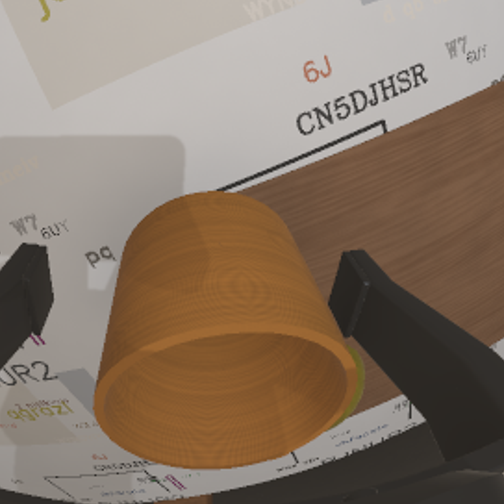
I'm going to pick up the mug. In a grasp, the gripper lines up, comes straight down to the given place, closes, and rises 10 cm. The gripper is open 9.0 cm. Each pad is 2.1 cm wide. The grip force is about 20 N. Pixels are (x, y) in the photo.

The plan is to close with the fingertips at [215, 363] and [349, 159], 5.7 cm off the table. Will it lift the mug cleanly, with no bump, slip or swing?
Yes.
